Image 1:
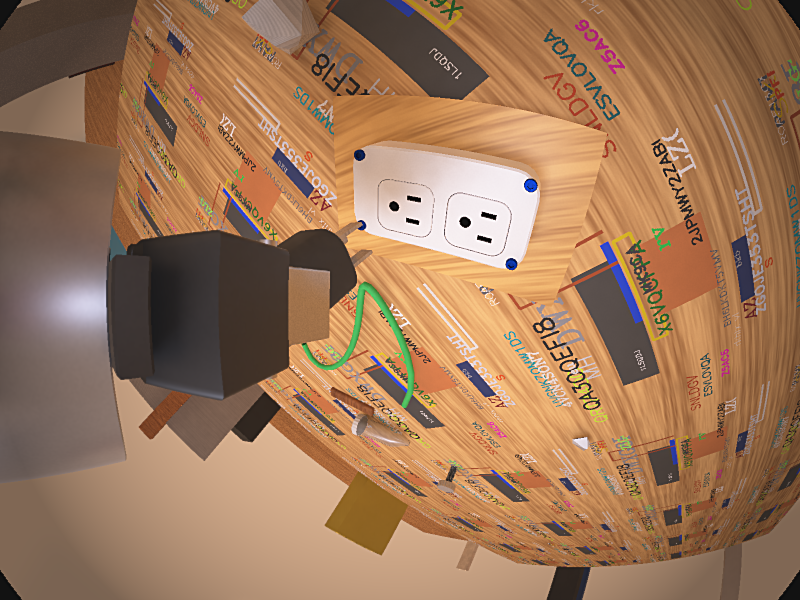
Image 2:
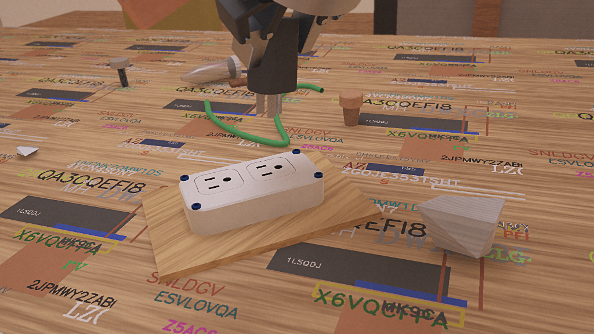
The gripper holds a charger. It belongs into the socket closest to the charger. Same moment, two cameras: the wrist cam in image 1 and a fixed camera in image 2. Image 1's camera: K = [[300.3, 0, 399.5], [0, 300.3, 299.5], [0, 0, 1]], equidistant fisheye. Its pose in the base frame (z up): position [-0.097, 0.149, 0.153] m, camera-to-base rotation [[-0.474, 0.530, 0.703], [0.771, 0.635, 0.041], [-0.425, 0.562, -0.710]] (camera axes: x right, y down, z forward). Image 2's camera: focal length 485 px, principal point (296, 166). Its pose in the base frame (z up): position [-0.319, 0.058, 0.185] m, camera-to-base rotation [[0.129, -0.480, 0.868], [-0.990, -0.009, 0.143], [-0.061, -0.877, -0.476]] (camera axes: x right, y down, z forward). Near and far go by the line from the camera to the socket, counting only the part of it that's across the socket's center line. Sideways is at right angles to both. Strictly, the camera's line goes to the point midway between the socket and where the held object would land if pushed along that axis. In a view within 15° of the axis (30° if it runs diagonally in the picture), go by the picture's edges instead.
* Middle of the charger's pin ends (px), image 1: (353, 237)
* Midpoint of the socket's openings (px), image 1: (404, 208)
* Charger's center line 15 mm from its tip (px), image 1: (329, 255)
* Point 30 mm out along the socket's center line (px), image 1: (376, 230)
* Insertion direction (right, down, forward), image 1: [0.42, -0.56, 0.71]
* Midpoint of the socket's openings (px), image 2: (270, 168)
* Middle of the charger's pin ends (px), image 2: (271, 114)
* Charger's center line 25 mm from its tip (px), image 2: (272, 78)
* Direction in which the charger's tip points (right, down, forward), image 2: [-0.03, 0.94, 0.35]
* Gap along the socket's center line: 41.8 mm
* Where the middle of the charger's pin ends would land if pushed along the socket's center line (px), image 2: (276, 167)
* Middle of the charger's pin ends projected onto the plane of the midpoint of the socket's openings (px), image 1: (396, 205)
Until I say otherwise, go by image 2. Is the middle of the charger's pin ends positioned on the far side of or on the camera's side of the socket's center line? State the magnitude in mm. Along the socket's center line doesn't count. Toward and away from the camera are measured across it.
0.6 mm to the far side
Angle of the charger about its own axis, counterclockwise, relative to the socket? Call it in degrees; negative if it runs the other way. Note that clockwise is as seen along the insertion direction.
19
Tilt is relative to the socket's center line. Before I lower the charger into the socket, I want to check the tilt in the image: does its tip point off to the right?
No
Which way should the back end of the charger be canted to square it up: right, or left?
It should be canted left.
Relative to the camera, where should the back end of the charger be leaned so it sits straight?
Toward the camera
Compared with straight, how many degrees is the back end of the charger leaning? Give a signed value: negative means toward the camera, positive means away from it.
+8°
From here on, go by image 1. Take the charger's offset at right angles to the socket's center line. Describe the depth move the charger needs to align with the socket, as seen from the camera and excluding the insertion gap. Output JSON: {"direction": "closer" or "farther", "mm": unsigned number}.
{"direction": "closer", "mm": 2.6}
